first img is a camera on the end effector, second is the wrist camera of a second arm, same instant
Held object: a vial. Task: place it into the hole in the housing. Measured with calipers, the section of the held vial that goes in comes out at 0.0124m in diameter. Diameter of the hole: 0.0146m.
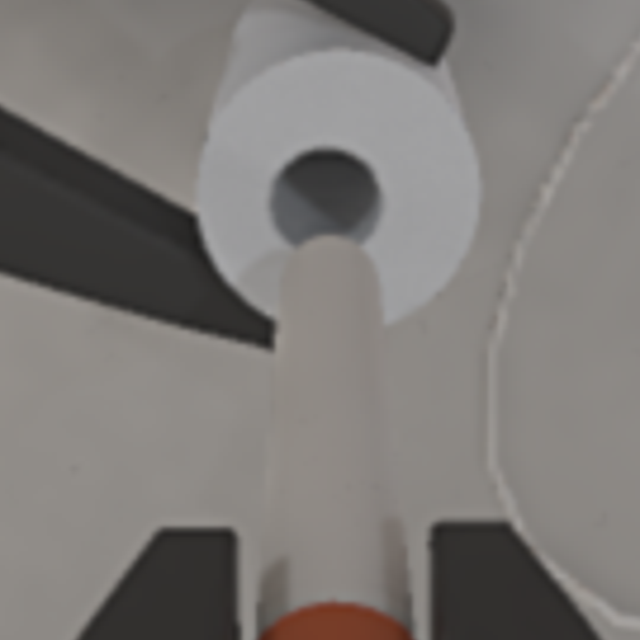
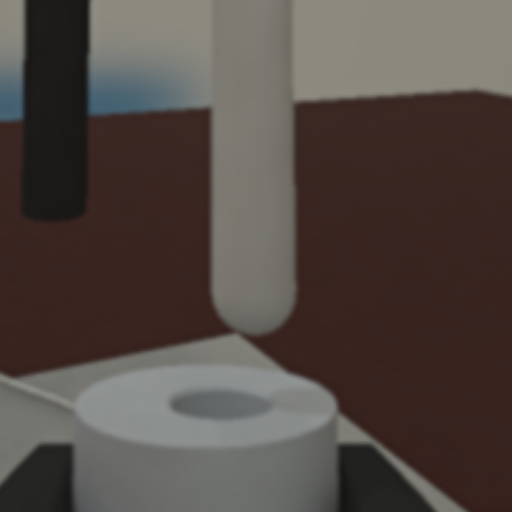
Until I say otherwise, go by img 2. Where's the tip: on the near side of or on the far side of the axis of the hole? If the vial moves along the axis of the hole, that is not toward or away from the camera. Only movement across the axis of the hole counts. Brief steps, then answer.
Img 2: tip at [254, 333], hole at [221, 401]
Img 1: tip at [329, 271], hole at [326, 204]
Let g be the gap along the axis, d the offset away from img 2's camera, and s the offset to the right in img 2
s ≈ 4.8 mm
In img 2 it looks 9.3 mm out along the axis: 0.96 g + 0.29 d - 0.01 s = 9.3
In img 1 it looks 0.4 mm across the axis (right is positive): 0.87 d - 0.49 s = 0.4
Solving: g = 8.8 mm, d = 3.2 mm
So: far side
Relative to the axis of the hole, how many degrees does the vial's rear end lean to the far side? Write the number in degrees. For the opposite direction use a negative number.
0
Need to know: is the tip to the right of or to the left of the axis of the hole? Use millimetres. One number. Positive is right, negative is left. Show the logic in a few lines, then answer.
Tip at [254, 333], hole at [221, 401]
Gap along the axis ≈ 8.8 mm
Pushed straight in, it lands at [254, 395]
Its miss has a component of 33.3 px right
Scale that way ≈ 6.91 px/mm
Offset = 33.3 / 6.91 = 4.8 mm
So: 4.8
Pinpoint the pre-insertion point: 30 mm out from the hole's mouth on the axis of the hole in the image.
[220, 188]
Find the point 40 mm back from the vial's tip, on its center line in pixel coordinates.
[252, 62]
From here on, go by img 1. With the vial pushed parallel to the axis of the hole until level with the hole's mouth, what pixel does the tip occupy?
[329, 248]
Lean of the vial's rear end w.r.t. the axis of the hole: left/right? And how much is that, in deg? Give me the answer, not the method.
0°
